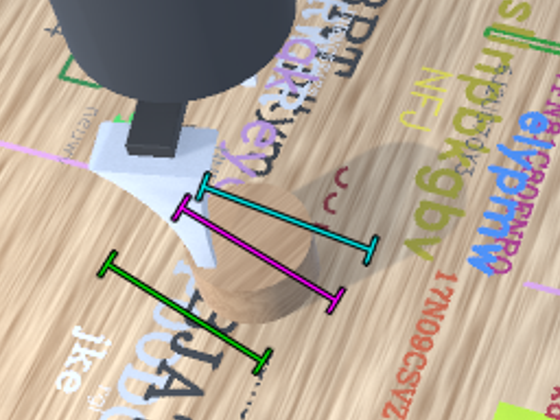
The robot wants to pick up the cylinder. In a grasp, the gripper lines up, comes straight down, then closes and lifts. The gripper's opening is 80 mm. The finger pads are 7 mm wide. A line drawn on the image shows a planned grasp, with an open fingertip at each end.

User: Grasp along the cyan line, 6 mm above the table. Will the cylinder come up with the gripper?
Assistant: No
